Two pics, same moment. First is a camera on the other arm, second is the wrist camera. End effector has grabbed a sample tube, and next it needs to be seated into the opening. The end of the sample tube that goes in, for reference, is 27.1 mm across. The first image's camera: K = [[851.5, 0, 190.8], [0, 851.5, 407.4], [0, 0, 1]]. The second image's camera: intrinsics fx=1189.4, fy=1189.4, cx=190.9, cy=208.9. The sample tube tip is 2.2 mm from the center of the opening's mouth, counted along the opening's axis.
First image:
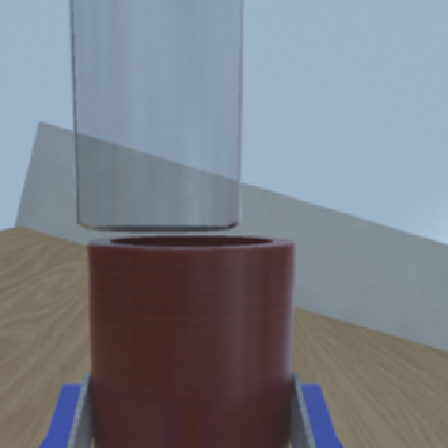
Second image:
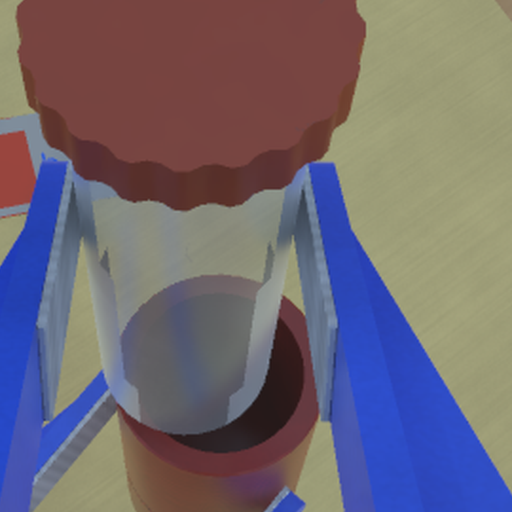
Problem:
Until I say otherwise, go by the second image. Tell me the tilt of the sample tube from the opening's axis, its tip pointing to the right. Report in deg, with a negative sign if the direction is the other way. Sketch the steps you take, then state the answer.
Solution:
Tip at (185, 355)
50 mm back along its center line: (187, 210)
If it were straight, that would be at (186, 210)
The difference has a component of 1.3 px to the right
At about 7.97 px/mm, that's 1.3 / 7.97 = 0.2 mm
Its rear end leans asin(0.2 / 50) = 0° that way
=> 0

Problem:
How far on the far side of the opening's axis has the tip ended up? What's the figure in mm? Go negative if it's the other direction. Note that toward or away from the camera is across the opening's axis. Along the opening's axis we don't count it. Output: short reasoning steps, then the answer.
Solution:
The second image: tip at (185, 355), opening at (219, 370)
The first image: tip at (158, 228), opening at (191, 240)
Let g be the gap along the axis, d the offset away from the second image's camera, and s the offset to the right in the second image
s ≈ -5.8 mm
In the second image it looks 1.9 mm out along the axis: 0.35 g + 0.94 d + 0.04 s = 1.9
In the first image it looks 2.0 mm out along the axis: 1.0 g + 0.06 d + 0.04 s = 2.0
Solving: g = 2.1 mm, d = 1.5 mm
=> 1.5

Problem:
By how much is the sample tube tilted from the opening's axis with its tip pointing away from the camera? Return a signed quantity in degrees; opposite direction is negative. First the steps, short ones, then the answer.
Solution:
If it were straight, the sample tube would be seen about 21° from end-on
It's seen about 21° from end-on
Its rear end leans 21 - 21 = 0°
=> 0
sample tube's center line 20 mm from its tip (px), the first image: (157, 100)
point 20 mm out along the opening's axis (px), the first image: (191, 115)
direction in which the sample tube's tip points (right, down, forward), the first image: [0.00, 0.97, 0.26]
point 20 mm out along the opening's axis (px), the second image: (223, 323)
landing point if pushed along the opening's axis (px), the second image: (185, 360)
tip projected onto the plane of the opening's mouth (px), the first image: (158, 241)

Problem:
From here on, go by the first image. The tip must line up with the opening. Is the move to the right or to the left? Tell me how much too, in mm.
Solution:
right, 5.5 mm

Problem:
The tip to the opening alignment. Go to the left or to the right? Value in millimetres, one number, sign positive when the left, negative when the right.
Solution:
-5.5
